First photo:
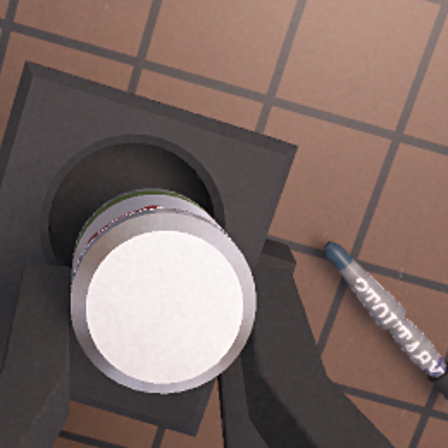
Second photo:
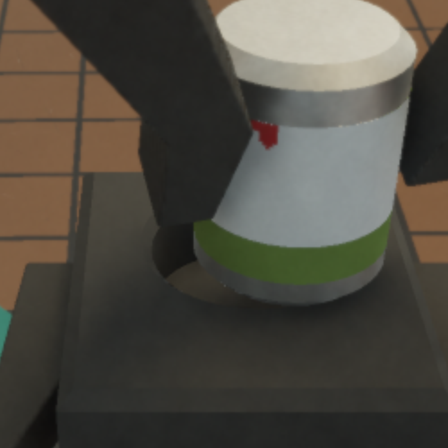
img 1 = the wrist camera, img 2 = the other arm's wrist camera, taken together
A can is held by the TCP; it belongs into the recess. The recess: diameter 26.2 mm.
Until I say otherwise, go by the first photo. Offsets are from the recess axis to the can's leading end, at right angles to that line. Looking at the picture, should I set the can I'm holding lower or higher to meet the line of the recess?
higher

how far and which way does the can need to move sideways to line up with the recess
3 mm left

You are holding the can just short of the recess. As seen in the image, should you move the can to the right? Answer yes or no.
No

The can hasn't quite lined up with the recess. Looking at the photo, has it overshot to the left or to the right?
It has overshot to the right.
